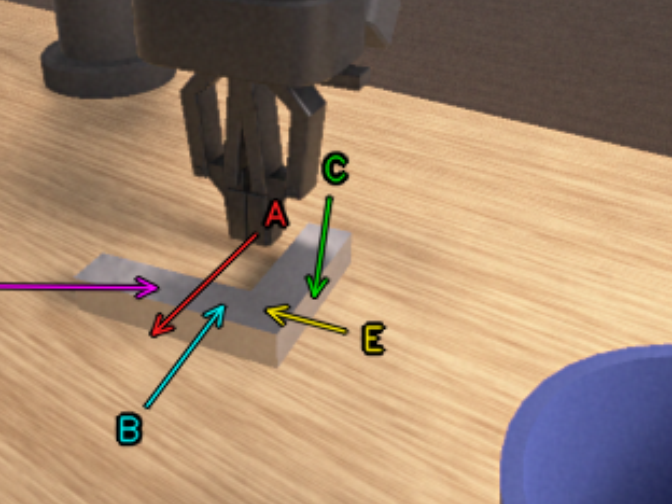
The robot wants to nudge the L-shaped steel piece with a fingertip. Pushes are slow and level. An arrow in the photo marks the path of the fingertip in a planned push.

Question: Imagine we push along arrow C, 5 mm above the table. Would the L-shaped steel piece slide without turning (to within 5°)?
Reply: No
